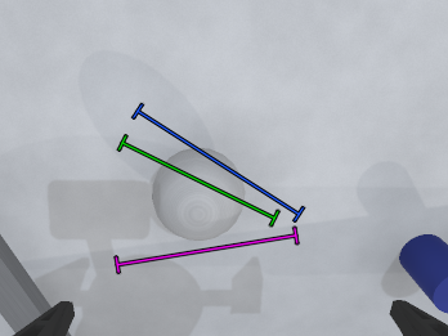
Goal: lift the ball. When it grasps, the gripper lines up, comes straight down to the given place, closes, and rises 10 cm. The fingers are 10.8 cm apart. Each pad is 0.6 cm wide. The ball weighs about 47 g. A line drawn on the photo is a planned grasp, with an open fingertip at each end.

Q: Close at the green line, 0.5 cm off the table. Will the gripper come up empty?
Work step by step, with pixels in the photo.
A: Open fingertips: (122, 142) and (274, 218)
Way in: clear.
The fingers overlap it by 4.9 cm from their tips.
Width at the pads: 5.2 cm
Once gripped, the pads press on it about 5° from head-on.
Weight: about 47 g
Center of mass: (198, 194), 0.0 cm horizontally from the middle of where it's gripped
The pads can hold that.
Answer: No.
